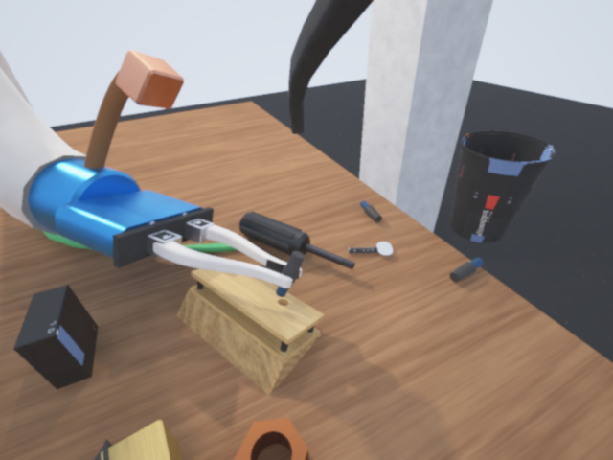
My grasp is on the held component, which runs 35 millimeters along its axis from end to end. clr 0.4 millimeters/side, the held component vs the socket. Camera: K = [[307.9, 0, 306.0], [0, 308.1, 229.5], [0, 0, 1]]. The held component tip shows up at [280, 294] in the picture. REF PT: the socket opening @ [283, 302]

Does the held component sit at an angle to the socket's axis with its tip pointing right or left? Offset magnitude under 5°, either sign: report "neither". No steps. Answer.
Left

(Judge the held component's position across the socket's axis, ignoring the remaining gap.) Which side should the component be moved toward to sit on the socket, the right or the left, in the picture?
right

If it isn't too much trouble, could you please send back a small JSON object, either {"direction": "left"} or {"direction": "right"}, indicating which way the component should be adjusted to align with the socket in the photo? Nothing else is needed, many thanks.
{"direction": "right"}

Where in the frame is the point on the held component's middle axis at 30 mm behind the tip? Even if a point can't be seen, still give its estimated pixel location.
[296, 260]

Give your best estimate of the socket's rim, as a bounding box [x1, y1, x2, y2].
[277, 298, 289, 305]

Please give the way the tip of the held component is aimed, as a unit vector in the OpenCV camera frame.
[-0.39, 0.85, 0.35]

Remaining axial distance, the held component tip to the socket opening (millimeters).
6 mm

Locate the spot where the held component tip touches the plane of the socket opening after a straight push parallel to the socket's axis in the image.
[279, 300]

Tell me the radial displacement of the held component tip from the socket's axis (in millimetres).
3 mm
